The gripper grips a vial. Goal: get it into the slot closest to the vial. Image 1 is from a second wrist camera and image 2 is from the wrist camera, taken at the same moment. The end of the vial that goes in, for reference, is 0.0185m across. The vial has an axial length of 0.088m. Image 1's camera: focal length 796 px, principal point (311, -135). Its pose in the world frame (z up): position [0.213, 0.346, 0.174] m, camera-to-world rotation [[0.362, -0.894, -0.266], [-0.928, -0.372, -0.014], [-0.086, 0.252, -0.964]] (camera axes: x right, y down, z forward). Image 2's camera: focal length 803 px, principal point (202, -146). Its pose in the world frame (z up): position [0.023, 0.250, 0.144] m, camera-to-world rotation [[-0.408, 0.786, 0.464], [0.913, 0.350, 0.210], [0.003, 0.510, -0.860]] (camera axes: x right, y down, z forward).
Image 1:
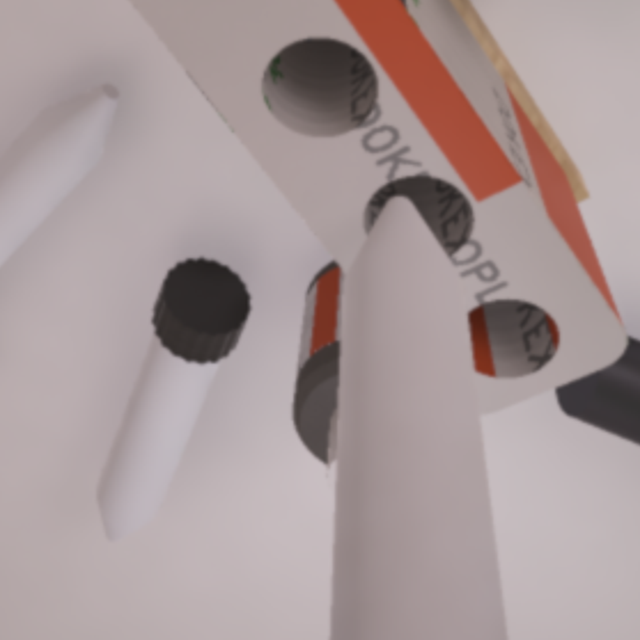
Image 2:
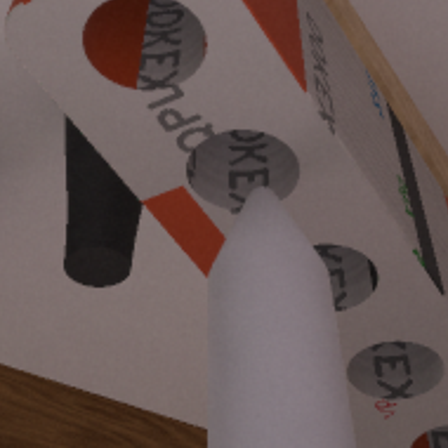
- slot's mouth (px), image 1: (418, 220)
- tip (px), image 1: (399, 206)
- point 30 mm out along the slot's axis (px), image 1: (435, 378)
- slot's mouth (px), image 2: (242, 171)
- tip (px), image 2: (261, 197)
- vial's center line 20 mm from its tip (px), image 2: (270, 302)
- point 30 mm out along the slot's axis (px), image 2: (245, 348)
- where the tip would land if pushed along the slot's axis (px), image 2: (261, 190)
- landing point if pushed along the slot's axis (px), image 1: (398, 200)
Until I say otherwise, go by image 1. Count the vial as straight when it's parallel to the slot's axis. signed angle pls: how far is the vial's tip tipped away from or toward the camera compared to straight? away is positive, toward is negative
-4.1°
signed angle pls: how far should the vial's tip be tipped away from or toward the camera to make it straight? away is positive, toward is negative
+4.1°
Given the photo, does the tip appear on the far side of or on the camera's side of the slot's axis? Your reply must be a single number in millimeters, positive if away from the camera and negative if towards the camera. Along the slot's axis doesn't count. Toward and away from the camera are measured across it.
-4.6
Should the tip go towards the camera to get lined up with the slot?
no
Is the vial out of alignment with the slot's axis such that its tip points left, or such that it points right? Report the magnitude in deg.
1.7° right
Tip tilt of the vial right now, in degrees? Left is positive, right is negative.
-1.7°
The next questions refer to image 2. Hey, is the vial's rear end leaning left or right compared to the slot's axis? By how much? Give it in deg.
1.7° right
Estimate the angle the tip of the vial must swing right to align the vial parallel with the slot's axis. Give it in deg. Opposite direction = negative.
1.7
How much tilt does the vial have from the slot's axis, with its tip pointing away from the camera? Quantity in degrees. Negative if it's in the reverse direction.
4.1
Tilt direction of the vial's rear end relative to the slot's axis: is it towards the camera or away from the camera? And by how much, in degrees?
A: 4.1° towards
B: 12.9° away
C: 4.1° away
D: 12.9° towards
A
